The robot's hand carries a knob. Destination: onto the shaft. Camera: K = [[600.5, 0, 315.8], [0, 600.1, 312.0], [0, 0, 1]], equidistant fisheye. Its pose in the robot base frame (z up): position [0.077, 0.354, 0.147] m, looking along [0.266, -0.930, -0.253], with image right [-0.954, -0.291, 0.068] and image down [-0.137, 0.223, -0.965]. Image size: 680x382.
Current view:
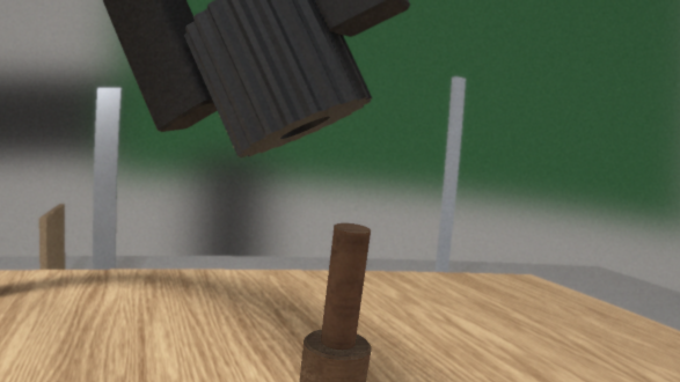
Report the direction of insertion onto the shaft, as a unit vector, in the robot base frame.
[0.07, -0.13, -0.99]

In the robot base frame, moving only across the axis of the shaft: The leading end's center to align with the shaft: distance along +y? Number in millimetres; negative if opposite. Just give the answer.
-33.0

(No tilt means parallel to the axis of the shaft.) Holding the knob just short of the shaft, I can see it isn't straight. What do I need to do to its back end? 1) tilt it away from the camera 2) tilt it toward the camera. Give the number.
2

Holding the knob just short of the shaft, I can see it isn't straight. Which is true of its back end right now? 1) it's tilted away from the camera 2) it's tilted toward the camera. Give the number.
1

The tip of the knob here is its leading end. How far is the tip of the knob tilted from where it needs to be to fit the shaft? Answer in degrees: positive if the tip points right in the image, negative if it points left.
+30°

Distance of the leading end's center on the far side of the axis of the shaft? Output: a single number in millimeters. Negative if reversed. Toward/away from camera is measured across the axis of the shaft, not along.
-31.7

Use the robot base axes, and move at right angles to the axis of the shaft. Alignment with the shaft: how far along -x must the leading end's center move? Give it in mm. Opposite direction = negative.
1.9

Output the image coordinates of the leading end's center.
(305, 127)

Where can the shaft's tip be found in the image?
(352, 227)

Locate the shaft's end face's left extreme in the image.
(333, 225)

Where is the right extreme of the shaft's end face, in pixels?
(370, 230)

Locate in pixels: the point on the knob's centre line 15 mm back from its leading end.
(266, 42)

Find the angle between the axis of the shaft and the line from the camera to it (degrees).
76

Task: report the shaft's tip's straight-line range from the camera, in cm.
12.8 cm

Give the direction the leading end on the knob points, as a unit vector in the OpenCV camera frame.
[0.40, 0.90, 0.17]

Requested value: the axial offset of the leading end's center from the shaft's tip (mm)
23.2

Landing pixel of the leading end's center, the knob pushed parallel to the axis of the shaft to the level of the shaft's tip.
(291, 269)
